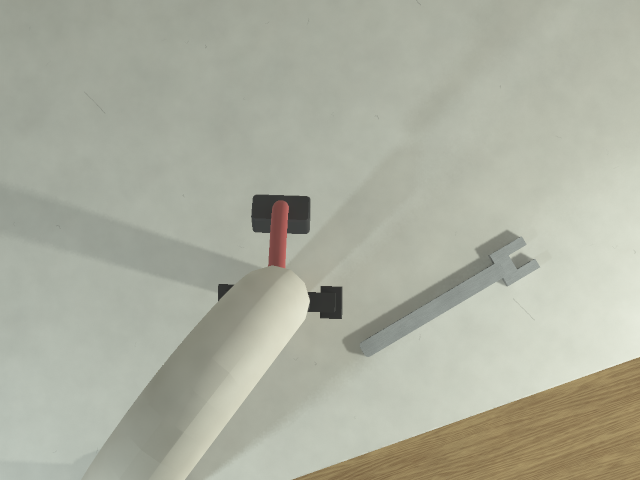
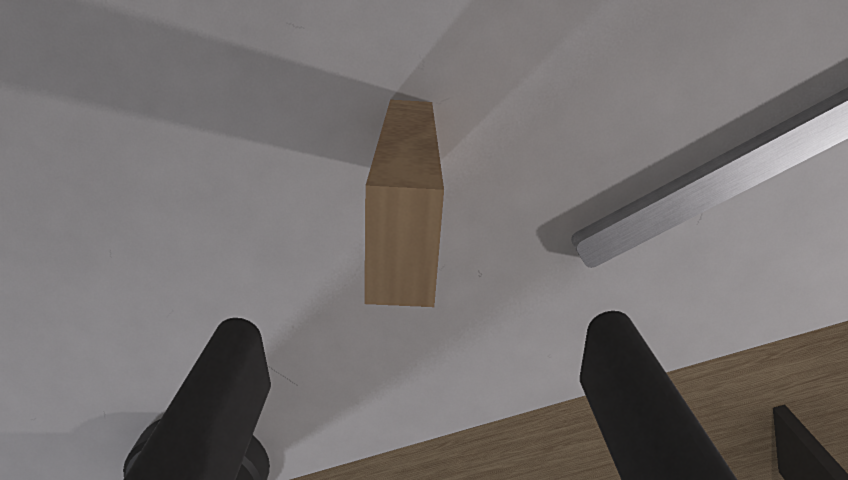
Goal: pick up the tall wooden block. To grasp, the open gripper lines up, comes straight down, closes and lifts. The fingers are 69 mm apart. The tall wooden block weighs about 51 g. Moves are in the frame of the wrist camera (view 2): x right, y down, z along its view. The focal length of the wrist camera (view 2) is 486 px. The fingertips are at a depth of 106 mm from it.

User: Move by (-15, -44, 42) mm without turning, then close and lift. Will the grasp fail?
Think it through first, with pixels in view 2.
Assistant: Open fingertips: (261, 179) and (487, 175)
Their height above the table: 95 mm
Way in: clear.
The fingers overlap it by 25 mm from their tips.
Width at the pads: 22 mm
Once gripped, the pads press on it head-on.
Weight: about 51 g
Center of mass: (406, 177), 12 mm horizontally from the middle of where it's gripped
The pads can hold that.
Answer: No

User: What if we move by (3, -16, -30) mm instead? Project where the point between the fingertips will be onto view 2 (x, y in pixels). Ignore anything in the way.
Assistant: (444, 297)

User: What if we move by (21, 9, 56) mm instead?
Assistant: (487, 343)

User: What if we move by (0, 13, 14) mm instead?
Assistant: (424, 394)

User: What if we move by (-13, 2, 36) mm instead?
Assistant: (378, 331)

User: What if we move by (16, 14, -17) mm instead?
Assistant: (510, 454)

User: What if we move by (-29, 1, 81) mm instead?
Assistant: (348, 306)

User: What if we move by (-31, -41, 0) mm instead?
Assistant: (282, 168)

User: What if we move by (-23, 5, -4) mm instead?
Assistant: (314, 383)
